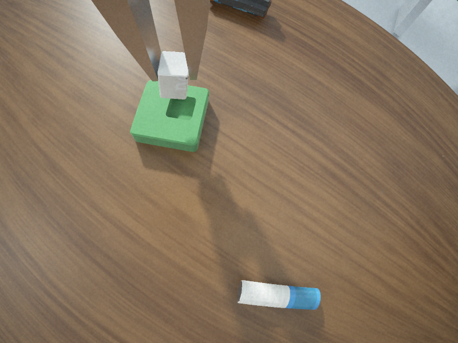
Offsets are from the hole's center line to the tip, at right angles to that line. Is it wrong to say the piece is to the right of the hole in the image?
Yes
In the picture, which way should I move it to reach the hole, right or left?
right
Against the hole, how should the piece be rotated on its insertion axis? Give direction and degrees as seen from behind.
Clockwise 9°
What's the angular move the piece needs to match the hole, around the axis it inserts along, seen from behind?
9 degrees clockwise
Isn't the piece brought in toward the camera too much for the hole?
No
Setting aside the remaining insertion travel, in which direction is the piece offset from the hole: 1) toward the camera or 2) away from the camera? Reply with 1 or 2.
2
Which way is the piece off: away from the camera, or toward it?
away
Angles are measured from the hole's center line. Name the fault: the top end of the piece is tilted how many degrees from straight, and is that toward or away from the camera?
5 degrees toward the camera
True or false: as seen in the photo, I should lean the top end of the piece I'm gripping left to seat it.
True
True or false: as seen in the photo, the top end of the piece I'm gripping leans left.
False
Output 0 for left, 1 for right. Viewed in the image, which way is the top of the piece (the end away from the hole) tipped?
1
